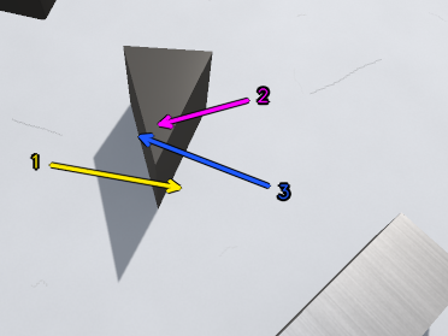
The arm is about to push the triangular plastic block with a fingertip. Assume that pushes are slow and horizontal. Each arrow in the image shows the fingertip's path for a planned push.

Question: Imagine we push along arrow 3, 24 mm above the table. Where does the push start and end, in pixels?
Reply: From (268, 185) to (140, 136)

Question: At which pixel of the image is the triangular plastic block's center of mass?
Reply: (164, 113)

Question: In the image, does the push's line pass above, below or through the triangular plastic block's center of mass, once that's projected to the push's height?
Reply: Below it

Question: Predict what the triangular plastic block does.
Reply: It slides, and turns clockwise by about 55° (seen from above).
